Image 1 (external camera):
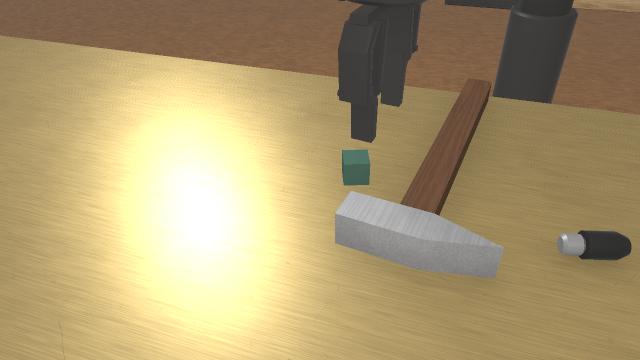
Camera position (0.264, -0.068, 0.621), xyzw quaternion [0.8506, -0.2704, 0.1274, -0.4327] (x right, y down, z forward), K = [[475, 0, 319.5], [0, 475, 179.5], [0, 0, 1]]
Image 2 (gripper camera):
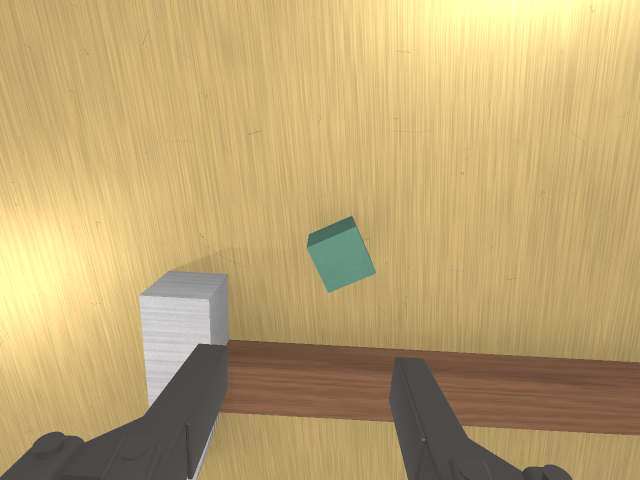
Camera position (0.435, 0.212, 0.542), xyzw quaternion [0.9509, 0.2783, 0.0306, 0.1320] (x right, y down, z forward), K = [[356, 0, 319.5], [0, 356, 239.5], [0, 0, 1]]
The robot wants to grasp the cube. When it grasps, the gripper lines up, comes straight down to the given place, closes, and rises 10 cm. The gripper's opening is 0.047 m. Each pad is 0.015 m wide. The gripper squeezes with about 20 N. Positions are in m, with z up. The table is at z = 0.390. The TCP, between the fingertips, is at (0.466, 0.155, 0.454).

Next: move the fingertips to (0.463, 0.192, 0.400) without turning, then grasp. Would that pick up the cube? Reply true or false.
false

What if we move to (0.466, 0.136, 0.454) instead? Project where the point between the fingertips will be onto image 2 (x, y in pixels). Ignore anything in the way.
(274, 421)

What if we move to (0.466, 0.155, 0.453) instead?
(308, 374)

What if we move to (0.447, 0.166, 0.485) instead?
(249, 389)

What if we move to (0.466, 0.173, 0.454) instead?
(344, 326)

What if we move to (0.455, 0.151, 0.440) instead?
(276, 339)

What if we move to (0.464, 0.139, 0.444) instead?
(279, 388)

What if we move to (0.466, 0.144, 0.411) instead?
(298, 328)

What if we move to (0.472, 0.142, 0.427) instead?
(308, 361)
